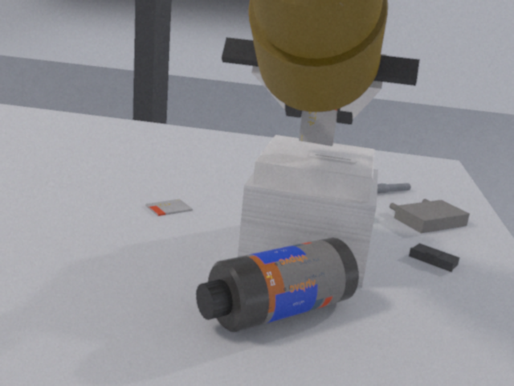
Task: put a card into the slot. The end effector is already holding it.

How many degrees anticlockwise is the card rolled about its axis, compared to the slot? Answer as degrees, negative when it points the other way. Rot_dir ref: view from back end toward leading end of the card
-6
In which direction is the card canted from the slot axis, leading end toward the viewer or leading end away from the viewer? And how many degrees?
0 deg
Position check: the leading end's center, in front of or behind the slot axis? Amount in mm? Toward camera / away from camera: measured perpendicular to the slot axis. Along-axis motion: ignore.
Hard to tell from this view: probably between 2.0 mm in front and 9.0 mm behind. I'd look again from closer, or from another side.
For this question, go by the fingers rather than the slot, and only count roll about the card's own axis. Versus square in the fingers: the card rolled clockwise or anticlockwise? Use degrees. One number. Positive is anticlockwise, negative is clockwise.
-6
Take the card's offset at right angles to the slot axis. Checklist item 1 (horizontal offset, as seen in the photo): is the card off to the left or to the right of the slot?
Left
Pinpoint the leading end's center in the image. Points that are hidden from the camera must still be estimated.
x=315, y=143
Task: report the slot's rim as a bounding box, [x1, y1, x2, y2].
[315, 154, 350, 160]
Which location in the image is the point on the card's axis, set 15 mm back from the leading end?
x=318, y=122
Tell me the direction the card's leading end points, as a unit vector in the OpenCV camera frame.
[-0.09, 0.94, 0.34]
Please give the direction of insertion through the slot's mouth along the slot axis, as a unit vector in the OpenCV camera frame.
[-0.09, 0.93, 0.34]
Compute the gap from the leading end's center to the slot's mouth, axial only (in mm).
6.6
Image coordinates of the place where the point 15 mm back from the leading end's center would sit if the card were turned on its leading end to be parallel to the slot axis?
x=318, y=122
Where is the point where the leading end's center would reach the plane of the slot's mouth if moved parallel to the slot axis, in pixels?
x=314, y=152
